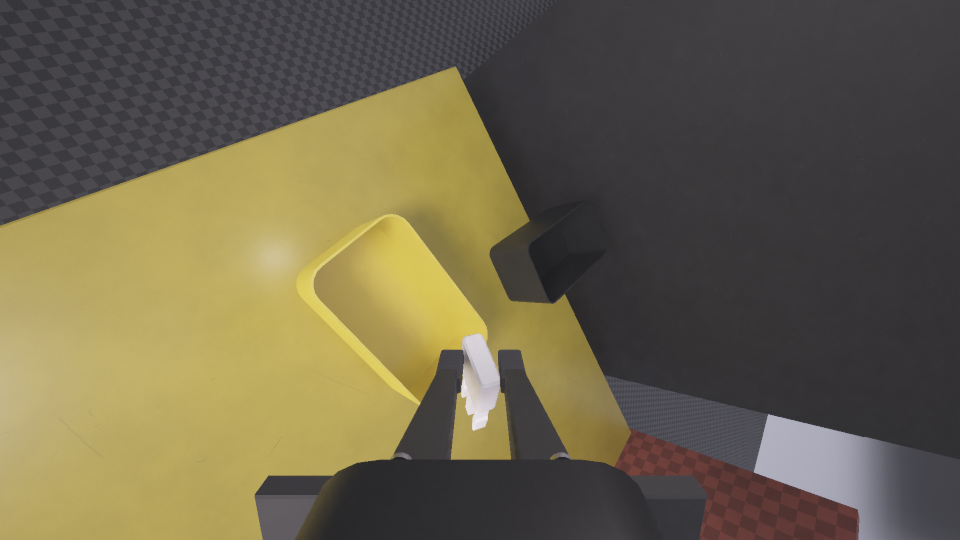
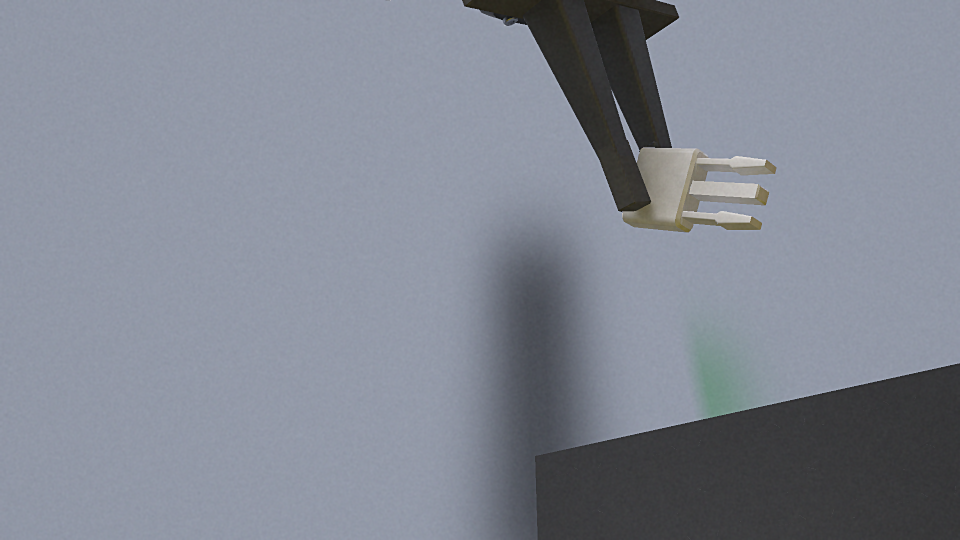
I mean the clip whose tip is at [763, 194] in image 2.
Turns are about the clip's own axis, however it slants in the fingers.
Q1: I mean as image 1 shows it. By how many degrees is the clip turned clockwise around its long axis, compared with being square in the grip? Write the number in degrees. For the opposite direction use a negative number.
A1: -20

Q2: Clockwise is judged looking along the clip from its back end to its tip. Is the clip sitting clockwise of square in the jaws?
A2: no

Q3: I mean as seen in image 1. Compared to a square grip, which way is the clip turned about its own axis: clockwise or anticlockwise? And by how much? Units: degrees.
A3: 20° anticlockwise

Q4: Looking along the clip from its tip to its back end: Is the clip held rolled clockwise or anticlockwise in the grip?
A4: clockwise
